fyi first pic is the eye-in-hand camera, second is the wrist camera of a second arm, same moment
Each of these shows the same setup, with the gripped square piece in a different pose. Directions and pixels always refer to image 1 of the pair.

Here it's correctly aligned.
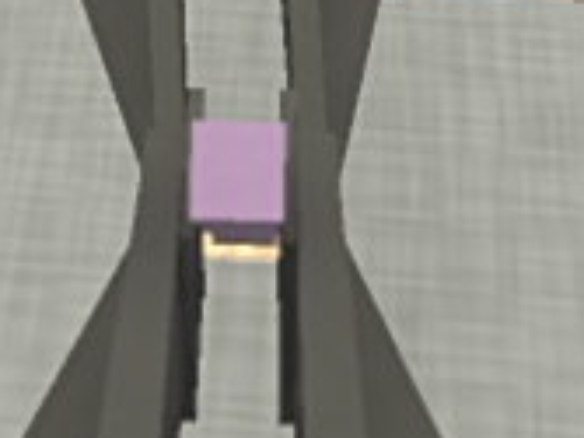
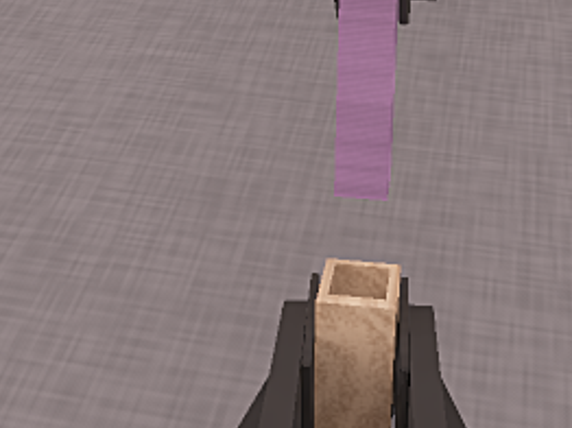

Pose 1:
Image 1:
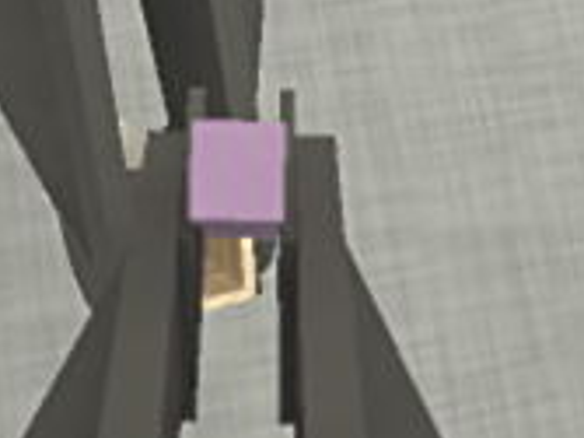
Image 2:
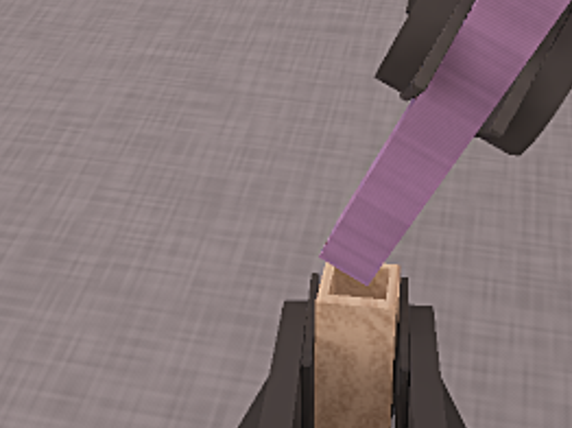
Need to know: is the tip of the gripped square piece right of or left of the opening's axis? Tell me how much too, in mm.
left, 0.7 mm

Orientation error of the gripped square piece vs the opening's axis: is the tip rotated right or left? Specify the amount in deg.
right, 23.7 degrees

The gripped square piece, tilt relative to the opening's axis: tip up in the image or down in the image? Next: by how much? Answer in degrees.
down, 19.3 degrees

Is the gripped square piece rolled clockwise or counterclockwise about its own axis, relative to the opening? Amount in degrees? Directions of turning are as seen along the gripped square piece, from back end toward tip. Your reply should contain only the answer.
clockwise, 10.6 degrees

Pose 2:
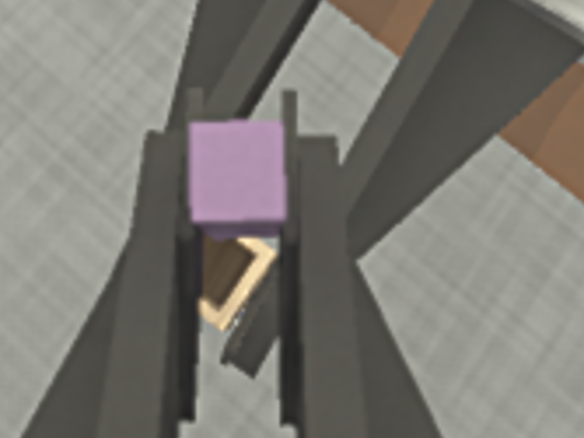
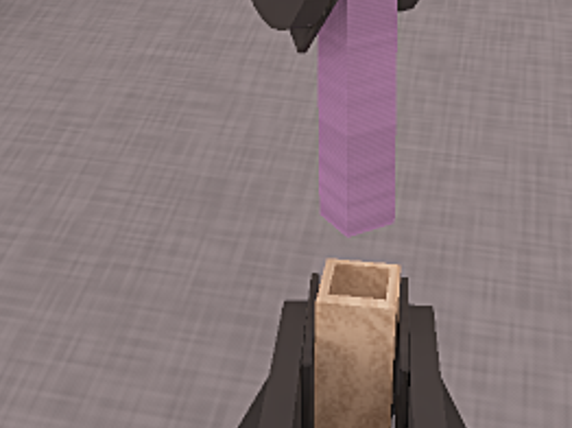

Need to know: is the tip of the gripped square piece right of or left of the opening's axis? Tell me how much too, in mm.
right, 4.5 mm

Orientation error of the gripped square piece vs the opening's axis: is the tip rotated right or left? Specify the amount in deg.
left, 1.4 degrees

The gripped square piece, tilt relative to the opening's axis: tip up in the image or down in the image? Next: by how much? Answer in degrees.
up, 1.1 degrees

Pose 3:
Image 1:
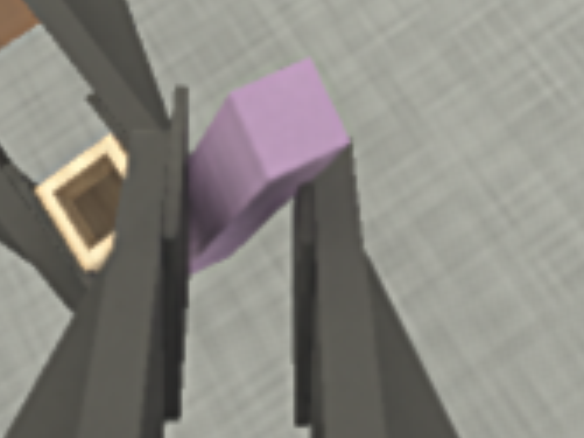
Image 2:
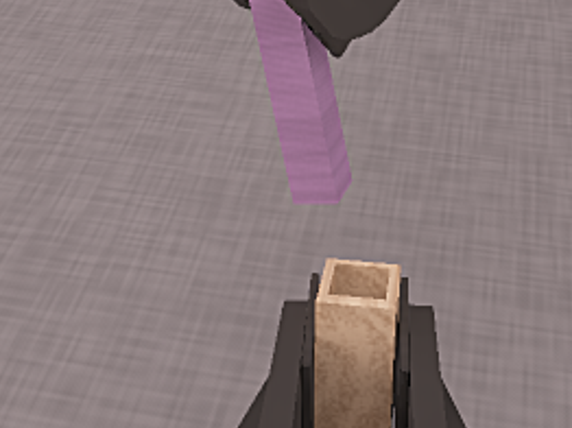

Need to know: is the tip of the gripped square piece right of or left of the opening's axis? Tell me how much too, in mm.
right, 11.7 mm

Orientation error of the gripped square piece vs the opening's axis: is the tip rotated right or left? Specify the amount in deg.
left, 9.6 degrees

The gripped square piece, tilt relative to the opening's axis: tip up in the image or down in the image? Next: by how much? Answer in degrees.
down, 7.0 degrees

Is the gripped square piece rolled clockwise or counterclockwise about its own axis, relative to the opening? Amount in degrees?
clockwise, 10.9 degrees

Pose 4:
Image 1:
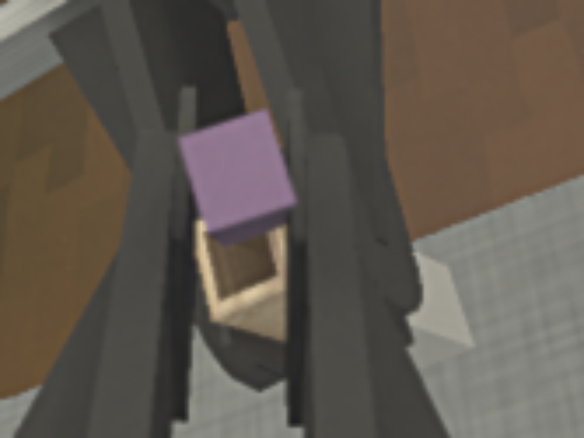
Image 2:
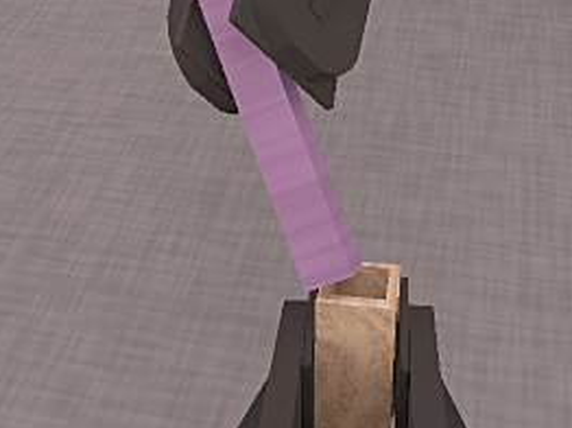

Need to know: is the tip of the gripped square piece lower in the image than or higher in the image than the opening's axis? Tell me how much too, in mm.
higher, 5.2 mm

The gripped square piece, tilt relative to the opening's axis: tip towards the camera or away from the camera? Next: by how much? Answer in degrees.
away, 30.6 degrees

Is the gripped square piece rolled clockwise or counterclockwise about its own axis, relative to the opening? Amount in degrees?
clockwise, 0.5 degrees

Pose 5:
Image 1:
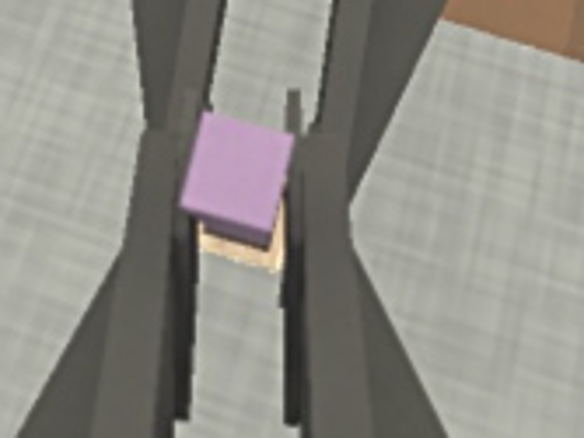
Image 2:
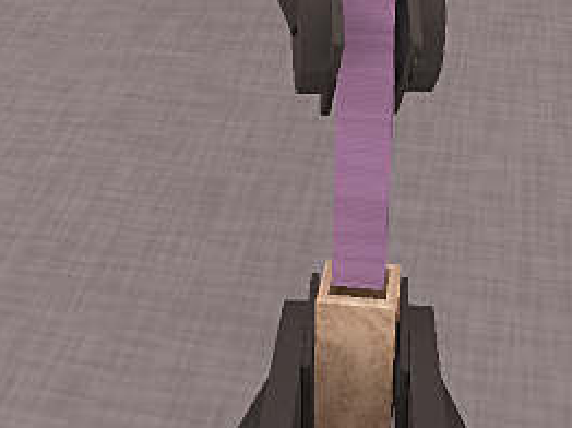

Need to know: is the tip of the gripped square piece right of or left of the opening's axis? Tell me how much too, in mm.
right, 0.1 mm

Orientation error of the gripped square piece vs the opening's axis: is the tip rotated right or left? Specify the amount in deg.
0.0 degrees

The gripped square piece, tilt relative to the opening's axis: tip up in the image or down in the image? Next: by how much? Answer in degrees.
0.0 degrees

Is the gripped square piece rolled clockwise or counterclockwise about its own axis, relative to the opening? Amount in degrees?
0.0 degrees
